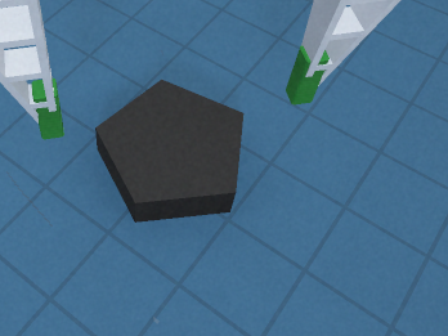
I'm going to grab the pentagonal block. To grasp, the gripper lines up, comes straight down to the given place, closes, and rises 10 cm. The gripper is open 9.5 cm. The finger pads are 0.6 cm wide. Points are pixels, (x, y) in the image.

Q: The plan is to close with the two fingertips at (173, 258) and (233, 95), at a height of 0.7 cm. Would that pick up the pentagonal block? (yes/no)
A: yes
